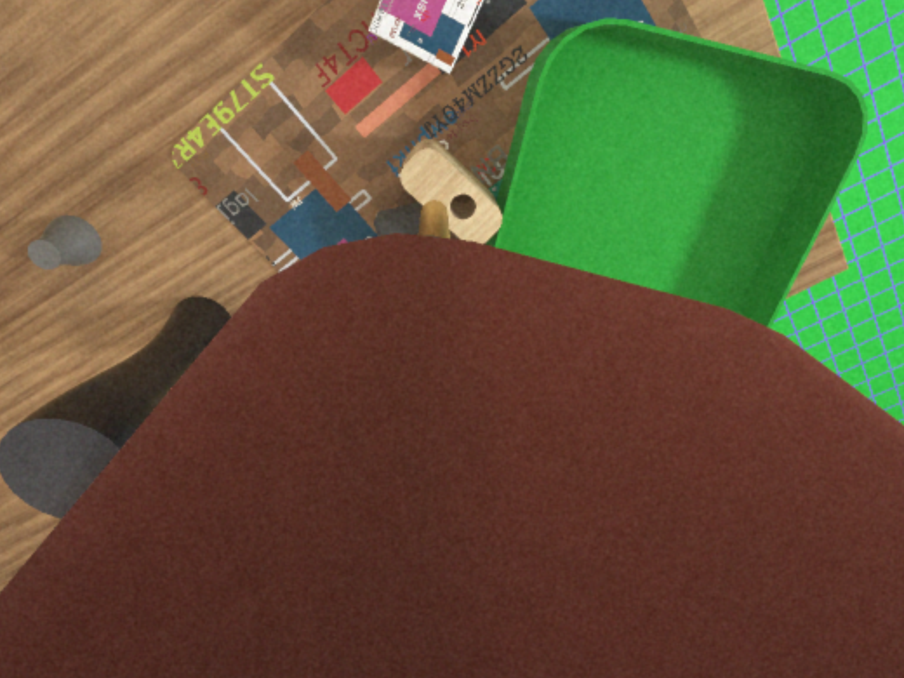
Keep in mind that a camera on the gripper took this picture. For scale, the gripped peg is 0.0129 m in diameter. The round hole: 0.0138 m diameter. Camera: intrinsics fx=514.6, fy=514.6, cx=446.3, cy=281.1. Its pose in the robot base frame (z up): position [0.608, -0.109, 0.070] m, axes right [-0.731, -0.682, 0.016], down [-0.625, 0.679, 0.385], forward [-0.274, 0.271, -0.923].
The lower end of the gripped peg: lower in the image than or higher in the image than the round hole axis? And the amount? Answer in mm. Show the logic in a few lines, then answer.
Tip at (434, 213), round hole at (463, 206)
Gap along the axis ≈ 26.4 mm
Pushed straight in, it lands at (434, 199)
Its miss has a component of 7.0 px up in the image
Scale that way ≈ 1.87 px/mm
Offset = 7.0 / 1.87 = 3.7 mm
Answer: Higher, 3.7 mm

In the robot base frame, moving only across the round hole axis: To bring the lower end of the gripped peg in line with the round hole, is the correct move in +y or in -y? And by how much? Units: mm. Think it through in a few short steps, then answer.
Move right ≈ 14.9 mm, along [-0.73, -0.68, 0.00]
Move down in the image ≈ 3.8 mm, along [-0.68, 0.73, 0.00]
y: 14.9 × -0.68 + 3.8 × 0.73 = -7.4 mm
Answer: -y, 7.4 mm

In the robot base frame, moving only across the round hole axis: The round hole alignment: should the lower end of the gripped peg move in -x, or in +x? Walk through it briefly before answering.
Move right ≈ 14.9 mm, along [-0.73, -0.68, 0.00]
Move down in the image ≈ 3.8 mm, along [-0.68, 0.73, 0.00]
x: 14.9 × -0.73 + 3.8 × -0.68 = -13.5 mm
Answer: -x

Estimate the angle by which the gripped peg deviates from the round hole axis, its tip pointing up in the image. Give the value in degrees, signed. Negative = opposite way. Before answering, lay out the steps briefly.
Tip at (434, 213)
30 mm back along its center line: (434, 231)
If it were straight, that would be at (433, 231)
The difference has a component of 0.7 px up in the image
At about 2.27 px/mm, that's 0.7 / 2.27 = 0.3 mm
Its tail end leans asin(0.3 / 30) = 1° that way, so its tip points down in the image
Answer: -1

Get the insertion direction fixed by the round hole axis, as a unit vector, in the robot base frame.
[0.00, 0.00, -1.00]

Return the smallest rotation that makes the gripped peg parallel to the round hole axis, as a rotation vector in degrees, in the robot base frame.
[-1, 0, 0]

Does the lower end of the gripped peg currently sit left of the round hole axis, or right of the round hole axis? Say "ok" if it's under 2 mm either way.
Left

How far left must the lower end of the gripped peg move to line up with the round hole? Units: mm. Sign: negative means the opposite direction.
-14.9

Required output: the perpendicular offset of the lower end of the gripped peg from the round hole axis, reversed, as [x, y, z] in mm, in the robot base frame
[-13.5, -7.4, 0.0]
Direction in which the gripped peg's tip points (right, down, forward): [-0.02, -0.37, 0.93]
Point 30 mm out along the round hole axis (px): (465, 222)
